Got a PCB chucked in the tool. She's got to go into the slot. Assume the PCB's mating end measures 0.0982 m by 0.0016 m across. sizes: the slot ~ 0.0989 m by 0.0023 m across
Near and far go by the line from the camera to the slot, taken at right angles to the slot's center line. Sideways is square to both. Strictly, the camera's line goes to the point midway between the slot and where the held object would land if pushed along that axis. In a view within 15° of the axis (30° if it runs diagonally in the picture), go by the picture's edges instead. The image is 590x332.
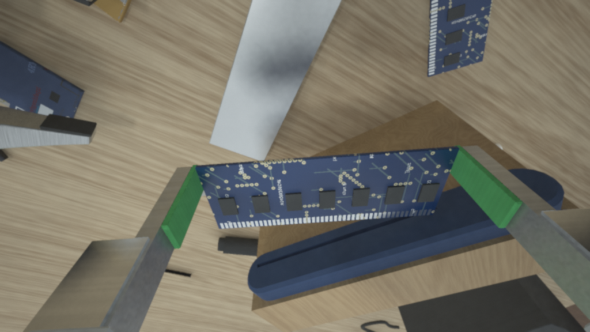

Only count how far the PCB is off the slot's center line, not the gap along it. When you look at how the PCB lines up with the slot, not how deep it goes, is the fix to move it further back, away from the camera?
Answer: Yes
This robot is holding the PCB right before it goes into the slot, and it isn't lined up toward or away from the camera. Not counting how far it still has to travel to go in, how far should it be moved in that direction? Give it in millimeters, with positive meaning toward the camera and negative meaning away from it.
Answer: -3.5 mm
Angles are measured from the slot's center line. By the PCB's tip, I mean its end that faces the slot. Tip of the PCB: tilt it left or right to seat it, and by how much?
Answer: Right by 23°
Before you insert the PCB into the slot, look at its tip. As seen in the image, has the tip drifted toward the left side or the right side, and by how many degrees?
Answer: The left side, 23 degrees
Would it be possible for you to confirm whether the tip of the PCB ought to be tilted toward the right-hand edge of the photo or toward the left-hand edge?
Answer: It ought to be tilted toward the right-hand edge.
